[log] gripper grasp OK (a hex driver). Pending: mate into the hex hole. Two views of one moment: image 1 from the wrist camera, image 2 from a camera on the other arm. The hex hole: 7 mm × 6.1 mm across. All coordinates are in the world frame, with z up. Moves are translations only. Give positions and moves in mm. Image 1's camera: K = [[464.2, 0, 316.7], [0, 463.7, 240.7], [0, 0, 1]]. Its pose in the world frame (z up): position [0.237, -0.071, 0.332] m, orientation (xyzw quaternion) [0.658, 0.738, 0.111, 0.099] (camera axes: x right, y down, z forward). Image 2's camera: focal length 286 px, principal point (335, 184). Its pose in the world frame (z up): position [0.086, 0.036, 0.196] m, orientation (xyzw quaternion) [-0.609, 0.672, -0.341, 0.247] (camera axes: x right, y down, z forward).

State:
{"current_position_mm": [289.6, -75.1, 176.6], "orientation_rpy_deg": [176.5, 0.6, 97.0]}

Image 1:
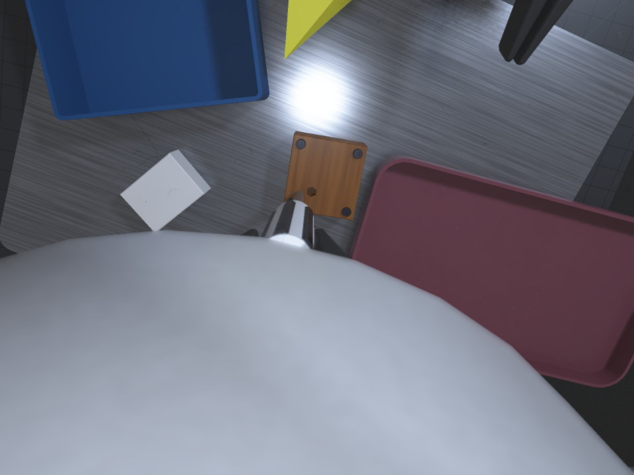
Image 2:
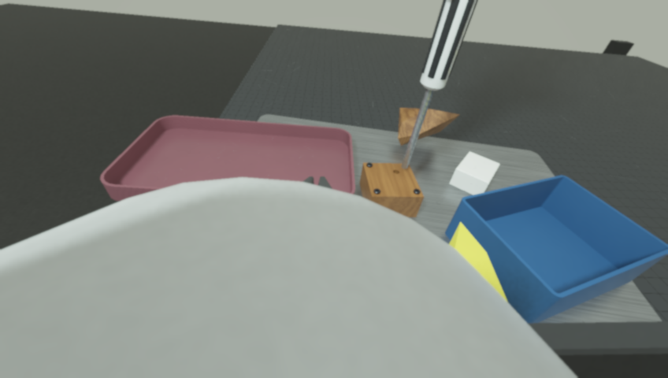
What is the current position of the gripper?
[289.6, -75.1, 176.6]
